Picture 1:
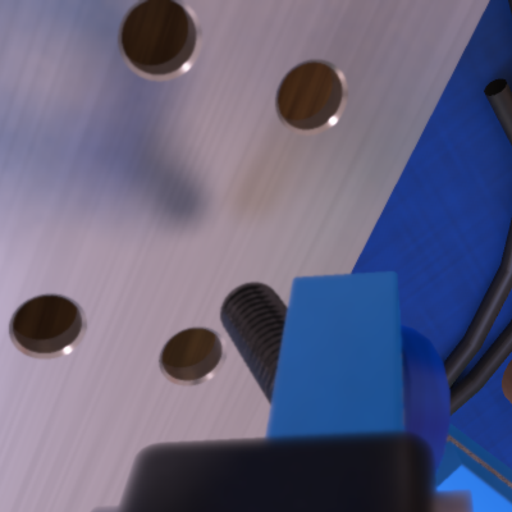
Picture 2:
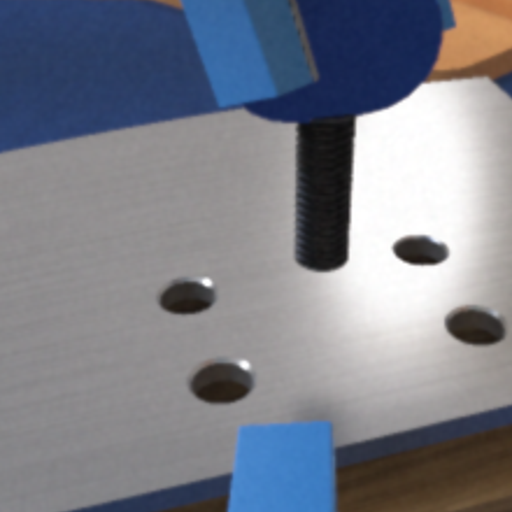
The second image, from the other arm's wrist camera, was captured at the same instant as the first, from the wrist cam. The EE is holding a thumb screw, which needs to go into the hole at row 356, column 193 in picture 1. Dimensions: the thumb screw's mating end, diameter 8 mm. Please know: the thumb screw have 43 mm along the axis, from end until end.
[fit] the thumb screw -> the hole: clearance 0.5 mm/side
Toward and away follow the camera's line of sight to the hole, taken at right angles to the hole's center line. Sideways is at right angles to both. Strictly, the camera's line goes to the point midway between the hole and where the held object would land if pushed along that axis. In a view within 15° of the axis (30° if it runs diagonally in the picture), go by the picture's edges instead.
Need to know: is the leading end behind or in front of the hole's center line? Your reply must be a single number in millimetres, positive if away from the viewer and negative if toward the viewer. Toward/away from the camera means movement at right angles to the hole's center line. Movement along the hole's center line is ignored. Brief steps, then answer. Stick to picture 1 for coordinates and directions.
Picture 1: leading end at (249, 308), hole at (193, 356)
Picture 2: leading end at (321, 258), hole at (221, 380)
Let g be the gap along the axis, d the offset away from picture 1's camera, and s the offset to the right in picture 1
s ≈ 9.7 mm
In picture 1 it looks -2.2 mm out along the axis: 0.6 g + 0.8 d - 0.04 s = -2.2
In picture 2 it looks 16.0 mm out along the axis: 0.75 g - 0.58 d - 0.33 s = 16.0
Solving: g = 15.1 mm, d = -13.6 mm
So: -13.6
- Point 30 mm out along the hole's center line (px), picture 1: (261, 488)
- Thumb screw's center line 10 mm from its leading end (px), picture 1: (275, 348)
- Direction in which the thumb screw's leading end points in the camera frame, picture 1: [-0.38, -0.51, 0.77]
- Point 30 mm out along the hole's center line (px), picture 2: (208, 201)
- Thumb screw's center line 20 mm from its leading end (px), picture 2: (326, 128)
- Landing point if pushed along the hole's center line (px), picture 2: (320, 341)
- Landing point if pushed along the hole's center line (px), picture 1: (214, 253)
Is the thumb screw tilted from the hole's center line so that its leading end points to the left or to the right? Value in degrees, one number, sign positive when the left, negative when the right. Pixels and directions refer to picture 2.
1
